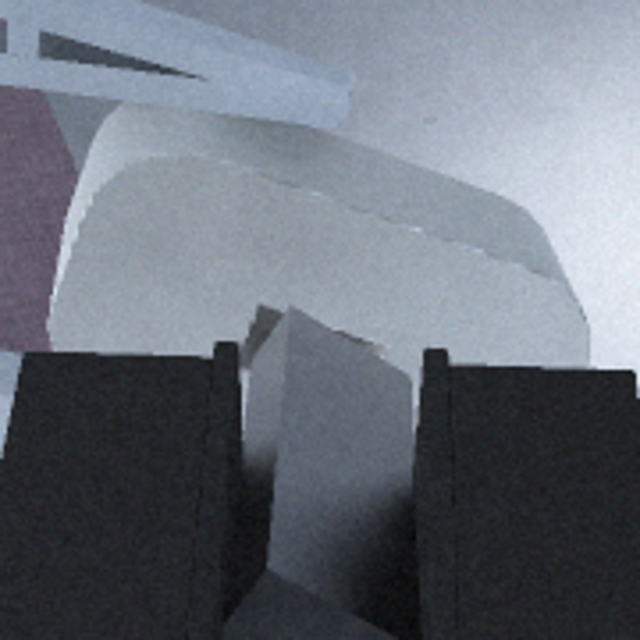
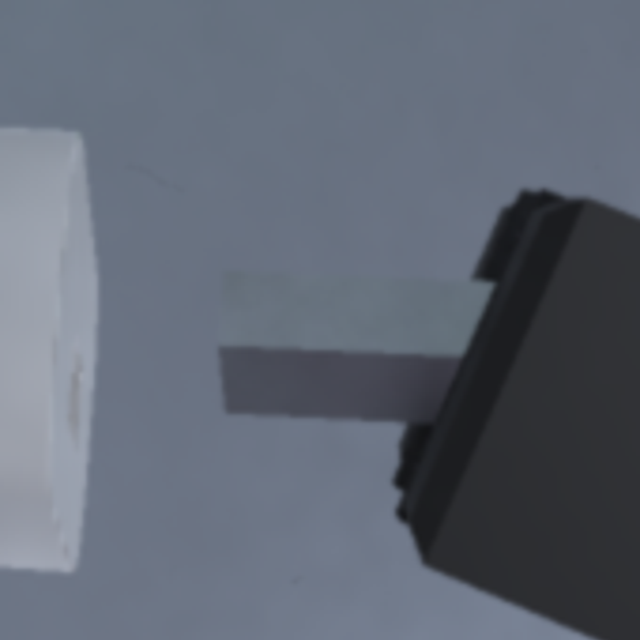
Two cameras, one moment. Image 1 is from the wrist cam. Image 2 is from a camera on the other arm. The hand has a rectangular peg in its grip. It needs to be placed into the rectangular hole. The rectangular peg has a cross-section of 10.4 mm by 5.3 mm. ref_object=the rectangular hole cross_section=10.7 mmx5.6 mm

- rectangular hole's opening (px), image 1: (310, 357)
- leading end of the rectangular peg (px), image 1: (331, 368)
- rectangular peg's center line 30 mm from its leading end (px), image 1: (324, 600)
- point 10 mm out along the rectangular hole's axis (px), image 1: (319, 418)
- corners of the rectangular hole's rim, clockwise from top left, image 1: (259, 306), (386, 347), (359, 405), (235, 366)
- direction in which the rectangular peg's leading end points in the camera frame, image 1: [-0.02, -0.47, 0.88]
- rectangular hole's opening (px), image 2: (75, 394)
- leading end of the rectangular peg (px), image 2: (224, 344)
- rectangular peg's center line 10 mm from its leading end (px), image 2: (379, 351)
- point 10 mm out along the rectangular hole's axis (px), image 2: (227, 405)
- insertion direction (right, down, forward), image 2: [-0.99, -0.06, 0.08]
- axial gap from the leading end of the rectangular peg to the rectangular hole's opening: 10 mm
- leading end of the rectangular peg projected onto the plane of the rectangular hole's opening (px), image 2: (80, 335)
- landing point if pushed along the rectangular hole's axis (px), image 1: (322, 312)
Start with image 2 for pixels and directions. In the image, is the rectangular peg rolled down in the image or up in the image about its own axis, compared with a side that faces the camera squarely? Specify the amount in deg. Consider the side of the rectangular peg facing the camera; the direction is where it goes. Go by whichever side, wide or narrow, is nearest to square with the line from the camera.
up, 26°
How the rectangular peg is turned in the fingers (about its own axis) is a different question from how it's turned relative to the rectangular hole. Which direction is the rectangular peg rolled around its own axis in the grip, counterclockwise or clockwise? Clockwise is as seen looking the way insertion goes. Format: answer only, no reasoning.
clockwise
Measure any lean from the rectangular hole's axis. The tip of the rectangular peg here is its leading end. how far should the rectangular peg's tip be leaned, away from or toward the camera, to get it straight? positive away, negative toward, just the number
-5°
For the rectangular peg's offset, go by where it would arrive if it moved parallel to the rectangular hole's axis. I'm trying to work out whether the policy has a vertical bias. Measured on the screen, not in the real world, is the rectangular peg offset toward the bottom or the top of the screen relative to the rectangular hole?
Top
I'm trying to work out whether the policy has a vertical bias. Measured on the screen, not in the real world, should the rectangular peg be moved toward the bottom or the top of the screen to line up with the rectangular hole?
Bottom
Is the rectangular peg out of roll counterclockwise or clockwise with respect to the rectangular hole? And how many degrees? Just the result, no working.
clockwise, 11°
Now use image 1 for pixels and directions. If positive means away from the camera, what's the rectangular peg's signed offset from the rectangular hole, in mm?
-4 mm
